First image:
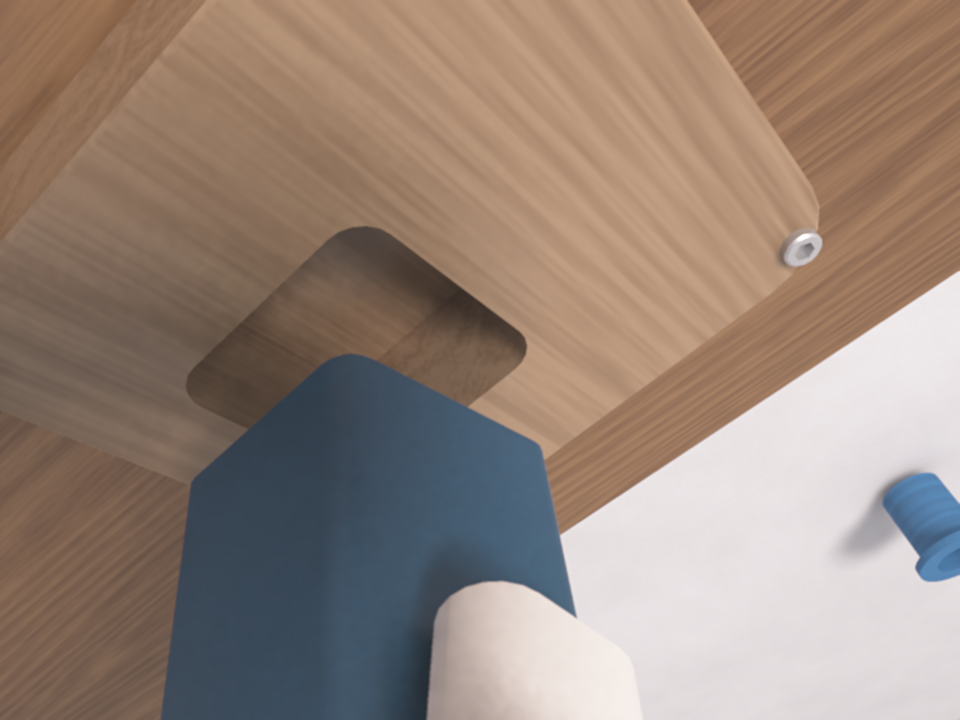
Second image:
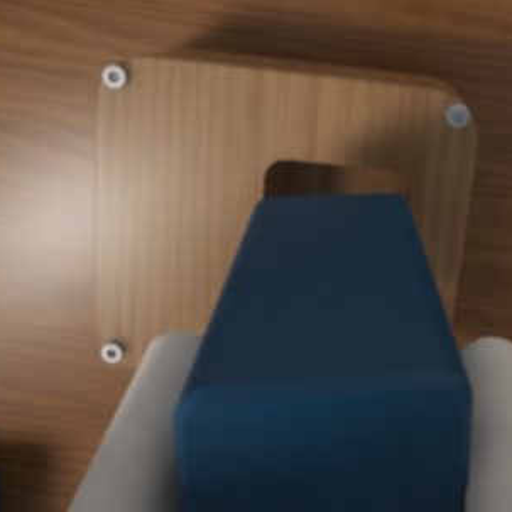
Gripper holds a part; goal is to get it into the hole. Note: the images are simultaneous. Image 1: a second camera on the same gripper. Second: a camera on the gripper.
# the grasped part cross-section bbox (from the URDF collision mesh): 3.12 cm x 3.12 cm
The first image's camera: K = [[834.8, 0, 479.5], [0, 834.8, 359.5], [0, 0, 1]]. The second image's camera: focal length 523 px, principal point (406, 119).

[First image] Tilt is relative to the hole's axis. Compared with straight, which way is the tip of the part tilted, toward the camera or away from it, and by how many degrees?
Toward the camera, 4°
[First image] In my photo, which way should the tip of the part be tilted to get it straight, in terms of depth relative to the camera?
Away from the camera
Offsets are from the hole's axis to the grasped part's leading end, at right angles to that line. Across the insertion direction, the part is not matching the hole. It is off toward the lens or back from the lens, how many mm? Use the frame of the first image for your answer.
Back from the lens, 1 mm.
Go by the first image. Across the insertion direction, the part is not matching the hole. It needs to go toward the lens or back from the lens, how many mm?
Toward the lens, 1 mm.
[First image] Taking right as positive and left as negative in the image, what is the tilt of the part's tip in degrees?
7°
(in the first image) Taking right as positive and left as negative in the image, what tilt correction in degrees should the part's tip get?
-7°
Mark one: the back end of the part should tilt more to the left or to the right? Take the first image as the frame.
right
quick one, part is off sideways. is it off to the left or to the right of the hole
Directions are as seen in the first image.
to the left
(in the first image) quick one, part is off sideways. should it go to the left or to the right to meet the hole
to the right
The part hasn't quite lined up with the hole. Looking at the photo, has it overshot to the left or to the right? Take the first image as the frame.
It has overshot to the left.
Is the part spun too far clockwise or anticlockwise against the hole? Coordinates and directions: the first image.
anticlockwise
